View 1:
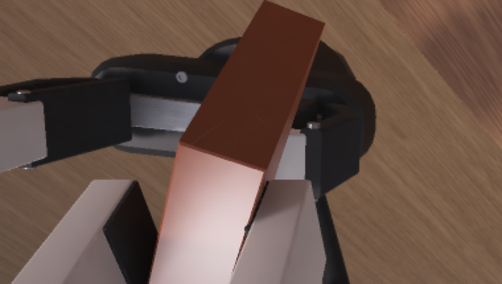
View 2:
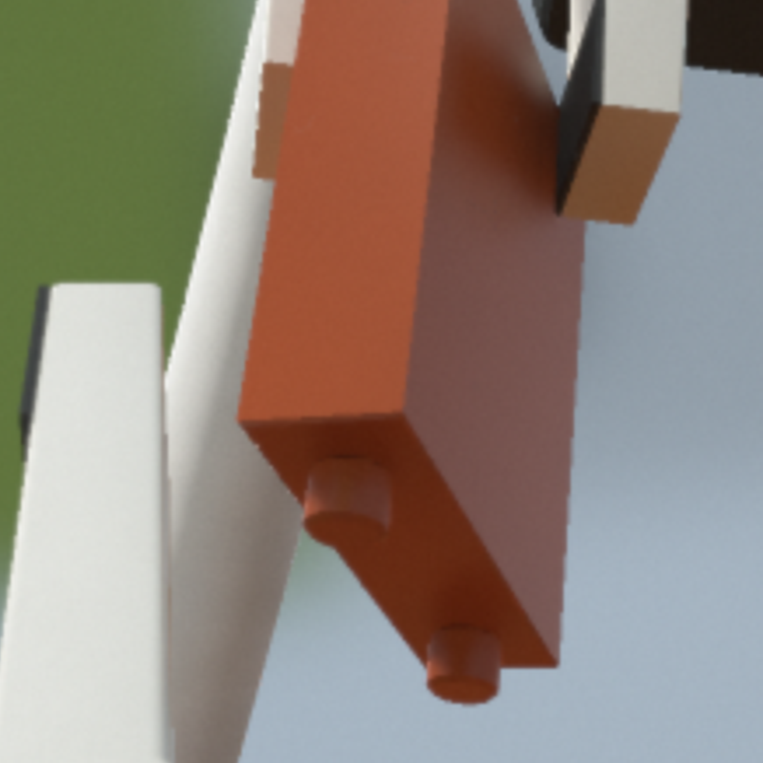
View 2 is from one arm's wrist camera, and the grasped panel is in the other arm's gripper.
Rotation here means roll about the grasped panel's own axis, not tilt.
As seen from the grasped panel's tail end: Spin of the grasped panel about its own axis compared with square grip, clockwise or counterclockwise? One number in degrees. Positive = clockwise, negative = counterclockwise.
24

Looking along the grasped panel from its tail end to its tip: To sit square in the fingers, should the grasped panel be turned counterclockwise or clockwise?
Counterclockwise
